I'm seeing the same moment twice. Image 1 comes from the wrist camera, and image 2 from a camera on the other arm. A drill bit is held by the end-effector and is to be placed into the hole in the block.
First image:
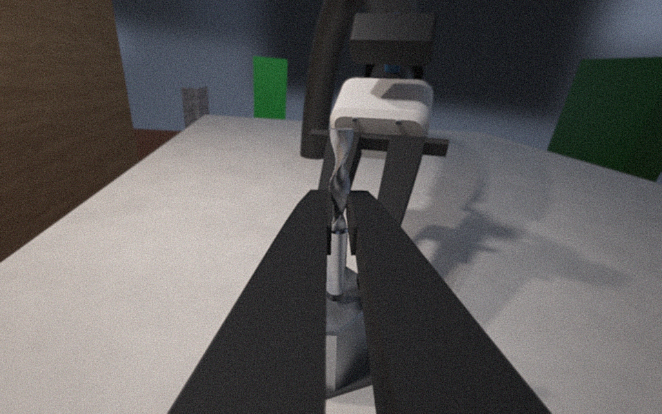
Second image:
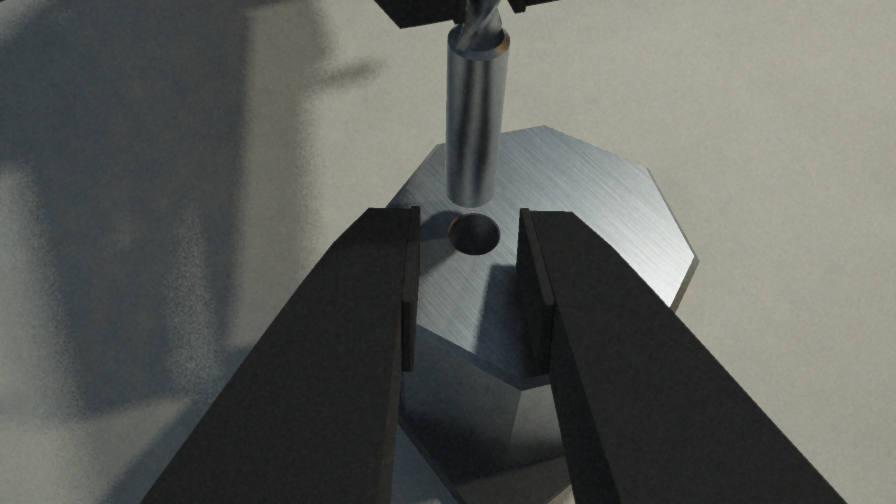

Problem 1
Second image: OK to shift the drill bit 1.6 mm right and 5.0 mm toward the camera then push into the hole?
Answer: Yes. It's already straight, so go ahead.
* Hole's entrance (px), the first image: (335, 294)
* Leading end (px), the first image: (335, 290)
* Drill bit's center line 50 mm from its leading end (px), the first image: (338, 211)
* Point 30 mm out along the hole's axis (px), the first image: (337, 253)
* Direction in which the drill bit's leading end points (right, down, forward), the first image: [-0.02, 0.91, 0.42]
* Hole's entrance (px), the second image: (474, 233)
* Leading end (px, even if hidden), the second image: (469, 191)
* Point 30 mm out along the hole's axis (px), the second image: (481, 136)
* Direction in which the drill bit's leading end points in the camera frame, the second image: [-0.02, 0.57, 0.82]
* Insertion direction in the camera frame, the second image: [-0.02, 0.58, 0.82]
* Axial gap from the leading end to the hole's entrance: 8.1 mm
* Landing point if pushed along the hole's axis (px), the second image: (468, 215)
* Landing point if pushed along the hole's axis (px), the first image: (335, 301)
